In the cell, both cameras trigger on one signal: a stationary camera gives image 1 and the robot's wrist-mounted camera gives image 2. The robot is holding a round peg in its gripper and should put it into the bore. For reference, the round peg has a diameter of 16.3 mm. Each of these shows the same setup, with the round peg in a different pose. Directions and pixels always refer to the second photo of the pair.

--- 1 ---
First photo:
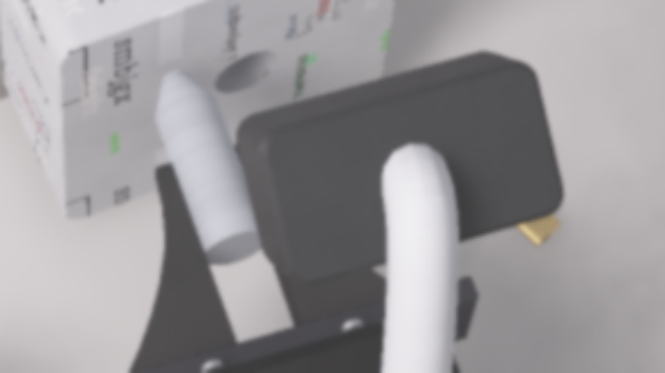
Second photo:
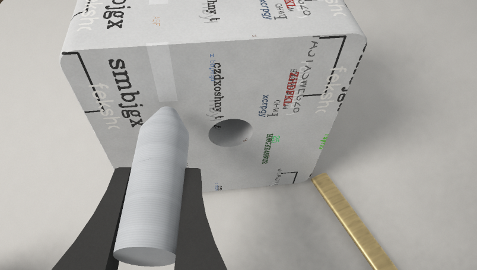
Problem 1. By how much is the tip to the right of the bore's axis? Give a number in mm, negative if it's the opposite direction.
-22.9
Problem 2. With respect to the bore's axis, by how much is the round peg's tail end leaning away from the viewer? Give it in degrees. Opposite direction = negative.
0
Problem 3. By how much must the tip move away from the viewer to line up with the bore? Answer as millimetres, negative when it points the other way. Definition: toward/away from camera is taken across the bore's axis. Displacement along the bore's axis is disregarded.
+19.6
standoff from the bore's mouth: 3.9 mm

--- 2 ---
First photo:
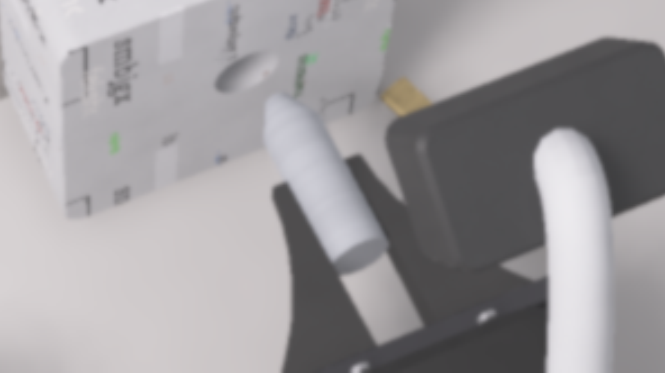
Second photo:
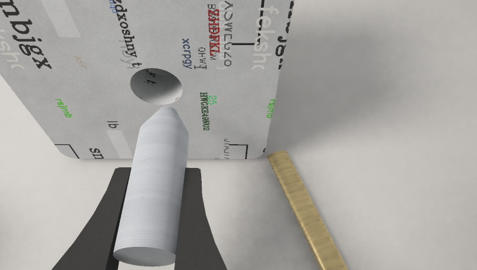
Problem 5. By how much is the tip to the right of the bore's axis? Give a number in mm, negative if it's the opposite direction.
+5.2
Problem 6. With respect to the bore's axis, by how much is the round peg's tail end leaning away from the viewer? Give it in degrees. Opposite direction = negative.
-2
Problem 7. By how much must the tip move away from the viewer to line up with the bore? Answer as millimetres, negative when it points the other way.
-1.7
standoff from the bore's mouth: 9.2 mm

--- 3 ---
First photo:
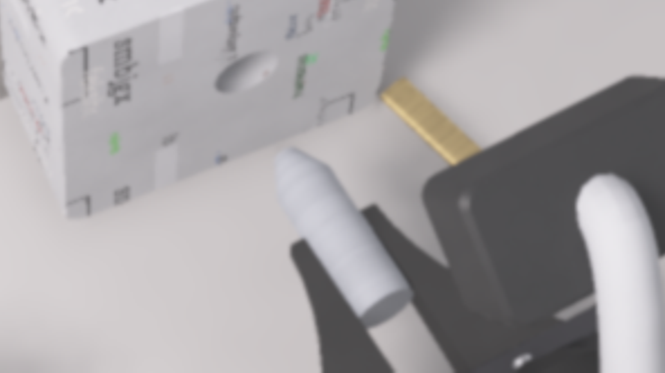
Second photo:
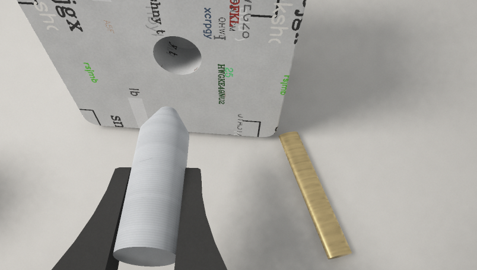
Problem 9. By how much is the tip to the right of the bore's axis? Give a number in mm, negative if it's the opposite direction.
+1.6
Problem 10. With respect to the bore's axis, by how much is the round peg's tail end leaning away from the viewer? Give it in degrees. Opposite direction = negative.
-4
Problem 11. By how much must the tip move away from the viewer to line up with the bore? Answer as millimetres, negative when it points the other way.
-4.4
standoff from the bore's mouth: 23.9 mm

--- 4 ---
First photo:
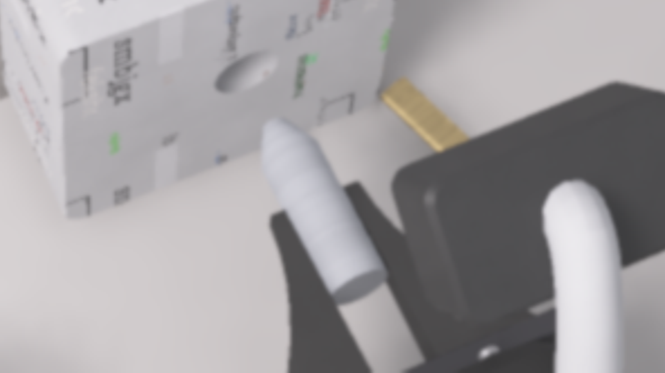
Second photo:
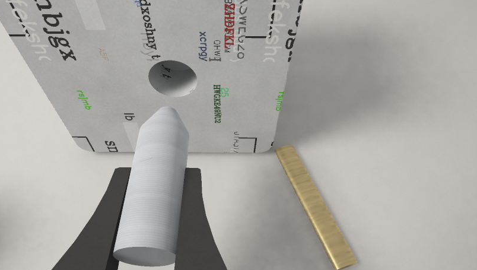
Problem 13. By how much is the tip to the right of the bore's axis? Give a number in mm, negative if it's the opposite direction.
0.0
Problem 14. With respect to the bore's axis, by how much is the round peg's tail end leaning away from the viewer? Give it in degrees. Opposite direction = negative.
0
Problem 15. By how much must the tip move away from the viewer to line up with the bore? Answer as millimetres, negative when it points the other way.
0.0
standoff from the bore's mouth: 16.9 mm
